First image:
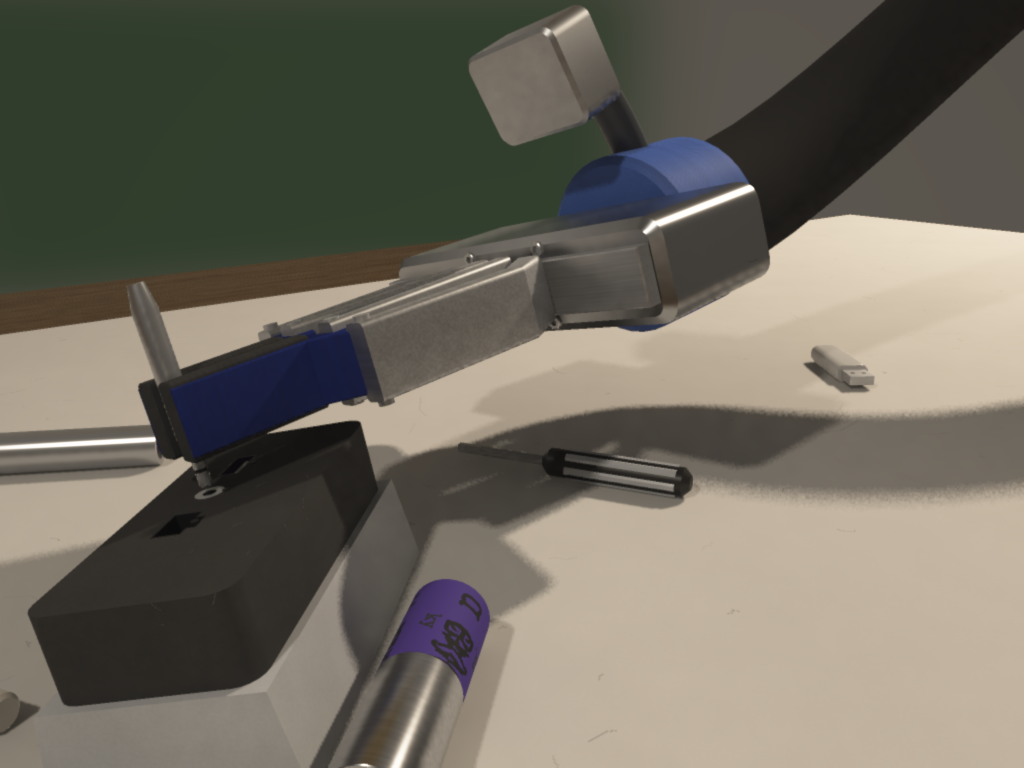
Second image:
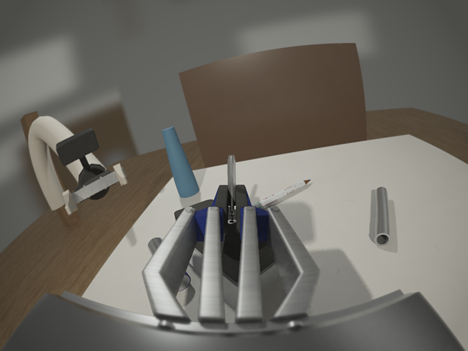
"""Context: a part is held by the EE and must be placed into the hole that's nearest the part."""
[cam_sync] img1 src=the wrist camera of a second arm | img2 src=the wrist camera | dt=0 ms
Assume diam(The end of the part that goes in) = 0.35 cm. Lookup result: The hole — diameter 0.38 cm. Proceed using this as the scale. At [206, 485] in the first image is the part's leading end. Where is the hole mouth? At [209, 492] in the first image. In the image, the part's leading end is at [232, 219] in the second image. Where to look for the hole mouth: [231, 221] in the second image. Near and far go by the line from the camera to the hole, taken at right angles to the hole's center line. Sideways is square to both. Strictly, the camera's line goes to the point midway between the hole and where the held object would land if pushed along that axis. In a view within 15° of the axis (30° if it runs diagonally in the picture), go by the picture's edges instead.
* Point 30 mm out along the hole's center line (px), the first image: [175, 385]
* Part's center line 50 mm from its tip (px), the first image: [142, 303]
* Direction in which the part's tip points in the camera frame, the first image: [0.25, 0.94, 0.22]
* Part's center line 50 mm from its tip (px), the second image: [231, 161]
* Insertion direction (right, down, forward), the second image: [0.09, 0.96, 0.28]
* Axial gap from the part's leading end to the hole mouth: 1.8 mm
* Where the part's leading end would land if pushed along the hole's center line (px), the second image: [232, 221]
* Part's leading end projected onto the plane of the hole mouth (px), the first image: [208, 492]
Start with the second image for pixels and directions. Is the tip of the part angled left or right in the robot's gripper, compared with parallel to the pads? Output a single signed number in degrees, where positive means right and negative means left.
0.0
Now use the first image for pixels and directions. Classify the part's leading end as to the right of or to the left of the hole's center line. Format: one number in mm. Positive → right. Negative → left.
-0.2
